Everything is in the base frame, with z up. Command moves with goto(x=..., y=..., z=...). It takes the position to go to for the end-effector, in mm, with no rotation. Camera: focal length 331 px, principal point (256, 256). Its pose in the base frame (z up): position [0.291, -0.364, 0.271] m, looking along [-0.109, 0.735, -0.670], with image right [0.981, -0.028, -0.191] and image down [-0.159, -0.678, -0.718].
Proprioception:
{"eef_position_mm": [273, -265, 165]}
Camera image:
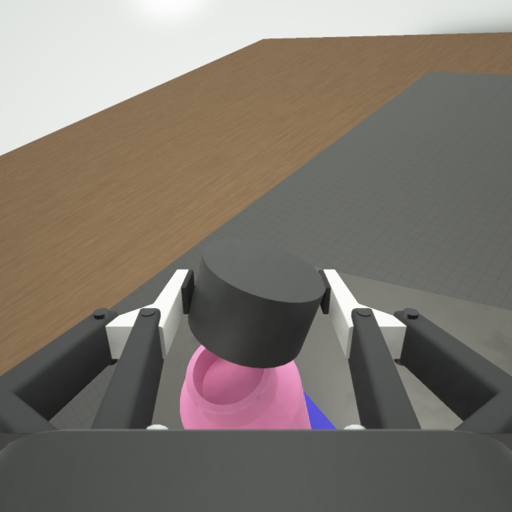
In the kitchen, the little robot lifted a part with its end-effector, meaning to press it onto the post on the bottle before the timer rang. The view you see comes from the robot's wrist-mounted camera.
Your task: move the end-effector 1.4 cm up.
goto(x=273, y=-265, z=179)

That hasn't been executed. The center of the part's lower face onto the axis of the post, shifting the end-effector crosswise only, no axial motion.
goto(x=257, y=-264, z=165)
